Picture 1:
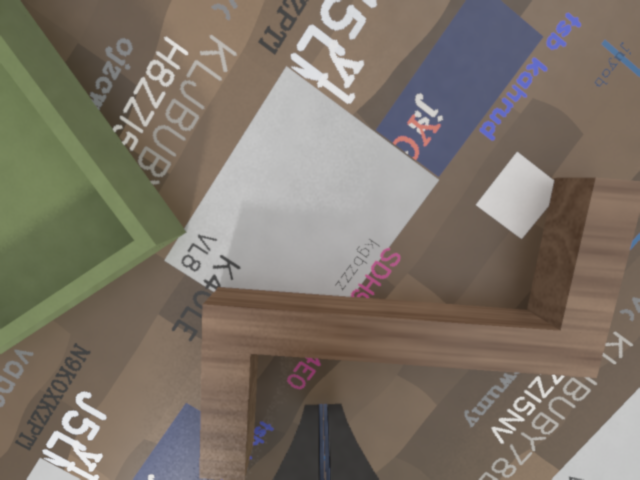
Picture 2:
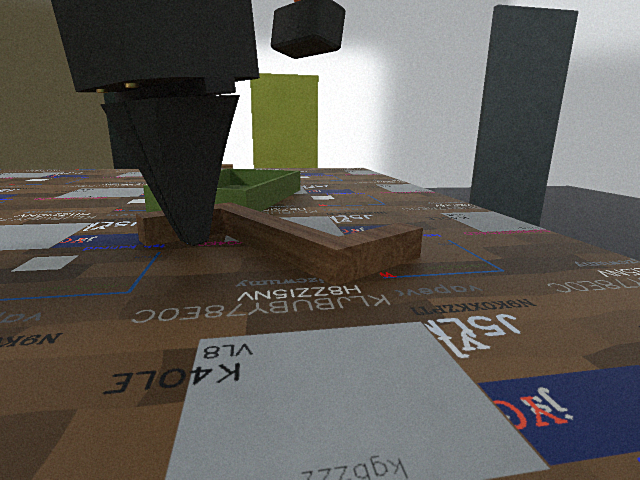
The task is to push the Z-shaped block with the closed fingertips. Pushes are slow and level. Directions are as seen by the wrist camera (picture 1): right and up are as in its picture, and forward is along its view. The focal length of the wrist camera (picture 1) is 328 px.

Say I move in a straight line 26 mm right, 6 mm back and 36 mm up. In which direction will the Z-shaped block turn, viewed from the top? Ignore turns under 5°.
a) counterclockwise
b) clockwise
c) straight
c
